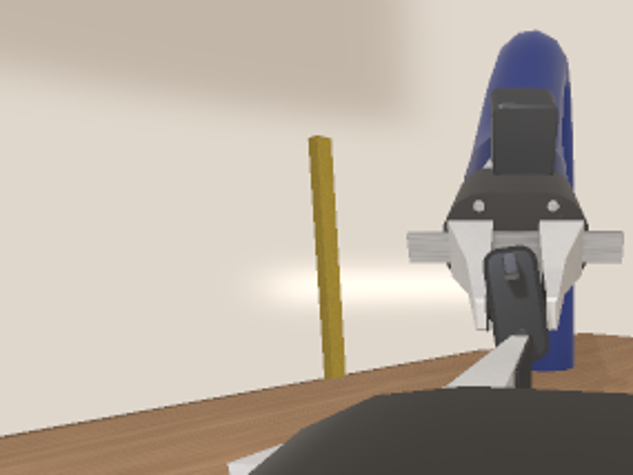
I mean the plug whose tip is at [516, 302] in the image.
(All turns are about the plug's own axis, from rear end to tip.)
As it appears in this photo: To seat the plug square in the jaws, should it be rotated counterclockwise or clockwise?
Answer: Clockwise
